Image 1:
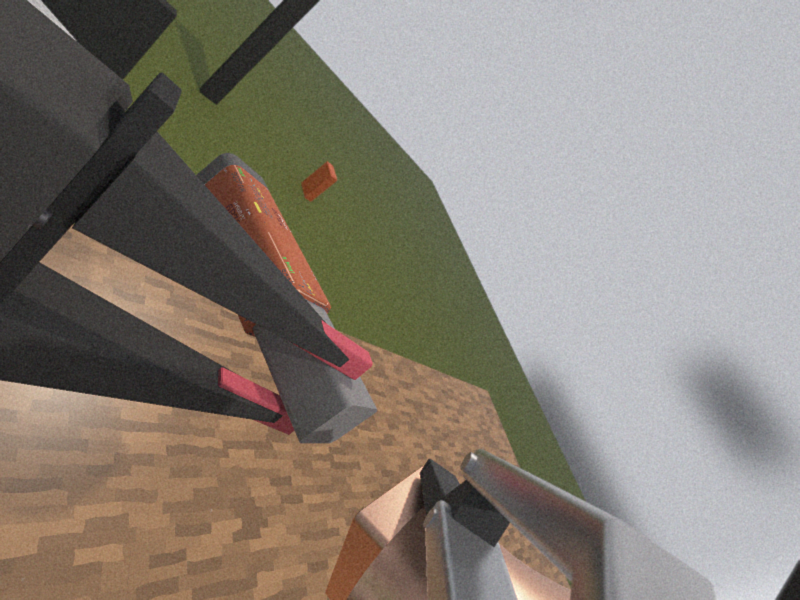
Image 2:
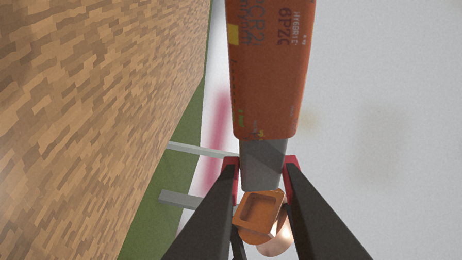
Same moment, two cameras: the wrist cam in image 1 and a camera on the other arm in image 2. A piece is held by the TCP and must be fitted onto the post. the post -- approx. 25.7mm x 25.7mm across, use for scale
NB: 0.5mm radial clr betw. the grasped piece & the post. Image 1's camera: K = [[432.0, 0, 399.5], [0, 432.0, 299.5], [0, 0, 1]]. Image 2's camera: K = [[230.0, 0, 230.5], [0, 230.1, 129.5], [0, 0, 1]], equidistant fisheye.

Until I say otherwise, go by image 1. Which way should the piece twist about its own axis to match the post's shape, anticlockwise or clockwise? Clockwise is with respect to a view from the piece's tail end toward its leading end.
Clockwise
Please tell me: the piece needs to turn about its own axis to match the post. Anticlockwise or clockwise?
Clockwise
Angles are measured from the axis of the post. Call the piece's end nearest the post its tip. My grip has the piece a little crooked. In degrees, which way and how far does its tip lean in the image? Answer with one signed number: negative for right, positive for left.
19°
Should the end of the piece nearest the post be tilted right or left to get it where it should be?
right
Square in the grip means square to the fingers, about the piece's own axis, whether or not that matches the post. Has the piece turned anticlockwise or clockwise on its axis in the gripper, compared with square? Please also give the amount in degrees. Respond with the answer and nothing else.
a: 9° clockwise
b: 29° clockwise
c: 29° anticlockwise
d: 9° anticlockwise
c
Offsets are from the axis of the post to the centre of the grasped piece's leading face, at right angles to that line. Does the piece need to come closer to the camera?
No.
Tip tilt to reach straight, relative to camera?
12° toward the camera.
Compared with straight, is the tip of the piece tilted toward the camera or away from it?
The tip is tilted 12° away from the camera.
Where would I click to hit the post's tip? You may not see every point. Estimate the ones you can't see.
(340, 425)
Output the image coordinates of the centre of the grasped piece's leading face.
(378, 525)
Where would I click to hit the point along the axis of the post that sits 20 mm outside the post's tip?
(363, 473)
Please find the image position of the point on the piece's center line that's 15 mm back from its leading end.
(411, 560)
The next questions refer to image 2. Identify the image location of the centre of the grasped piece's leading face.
(257, 208)
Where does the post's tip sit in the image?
(258, 175)
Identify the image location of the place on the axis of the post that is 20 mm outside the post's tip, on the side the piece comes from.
(257, 189)
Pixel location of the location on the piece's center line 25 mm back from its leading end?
(266, 219)
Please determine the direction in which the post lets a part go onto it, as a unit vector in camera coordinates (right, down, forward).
[-0.05, -0.71, -0.70]
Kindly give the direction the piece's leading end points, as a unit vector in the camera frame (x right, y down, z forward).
[-0.42, -0.67, -0.62]
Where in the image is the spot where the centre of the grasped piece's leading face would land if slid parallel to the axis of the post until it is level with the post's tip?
(260, 184)
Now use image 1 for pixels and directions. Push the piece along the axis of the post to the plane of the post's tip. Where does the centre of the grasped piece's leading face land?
(331, 424)
